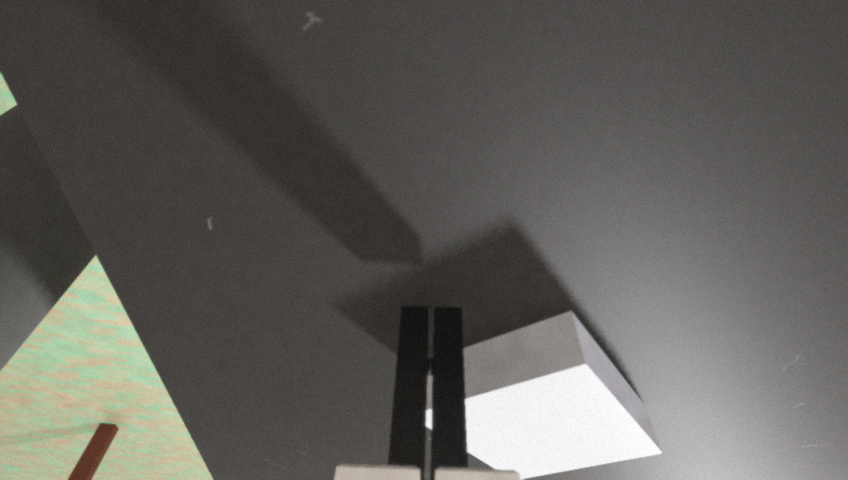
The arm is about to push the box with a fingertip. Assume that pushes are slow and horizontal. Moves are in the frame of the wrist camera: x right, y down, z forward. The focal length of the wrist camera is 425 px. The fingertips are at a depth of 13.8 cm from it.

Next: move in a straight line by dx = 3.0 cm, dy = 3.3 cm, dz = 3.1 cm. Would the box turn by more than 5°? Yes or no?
No
